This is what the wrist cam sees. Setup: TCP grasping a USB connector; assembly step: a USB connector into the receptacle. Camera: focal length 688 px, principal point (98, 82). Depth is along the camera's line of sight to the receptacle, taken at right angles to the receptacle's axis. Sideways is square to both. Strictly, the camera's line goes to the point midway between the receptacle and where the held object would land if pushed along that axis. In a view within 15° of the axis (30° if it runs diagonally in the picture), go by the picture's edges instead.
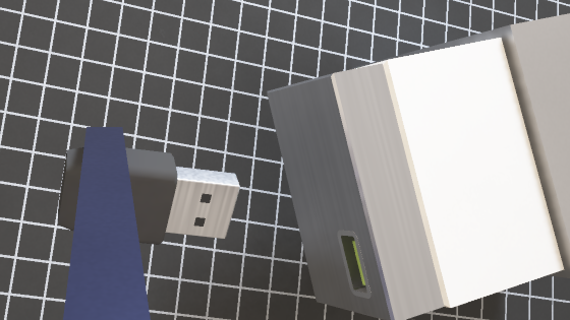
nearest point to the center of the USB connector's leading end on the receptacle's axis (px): (218, 304)
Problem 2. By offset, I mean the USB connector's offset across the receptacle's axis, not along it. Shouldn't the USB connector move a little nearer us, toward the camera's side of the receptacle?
No
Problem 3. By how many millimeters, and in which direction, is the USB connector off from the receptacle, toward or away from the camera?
19 mm toward the camera
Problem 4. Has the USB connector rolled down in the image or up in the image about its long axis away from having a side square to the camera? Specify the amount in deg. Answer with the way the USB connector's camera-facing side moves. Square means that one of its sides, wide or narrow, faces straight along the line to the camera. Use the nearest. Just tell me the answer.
34° down
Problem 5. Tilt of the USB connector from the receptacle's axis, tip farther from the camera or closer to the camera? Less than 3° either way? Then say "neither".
closer
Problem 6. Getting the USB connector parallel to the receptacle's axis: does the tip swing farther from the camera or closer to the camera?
farther
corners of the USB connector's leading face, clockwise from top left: (235, 172), (240, 186), (225, 239), (221, 224)
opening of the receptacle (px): (353, 263)
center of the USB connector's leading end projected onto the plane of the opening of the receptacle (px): (377, 169)
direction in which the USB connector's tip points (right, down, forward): [0.99, 0.13, 0.08]
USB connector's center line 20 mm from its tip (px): (124, 194)
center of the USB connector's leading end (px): (230, 206)
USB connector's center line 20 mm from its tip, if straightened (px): (131, 231)
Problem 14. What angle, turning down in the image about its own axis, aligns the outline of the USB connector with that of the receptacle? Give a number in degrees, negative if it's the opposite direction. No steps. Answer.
-34
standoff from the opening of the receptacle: 33 mm
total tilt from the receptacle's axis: 21°
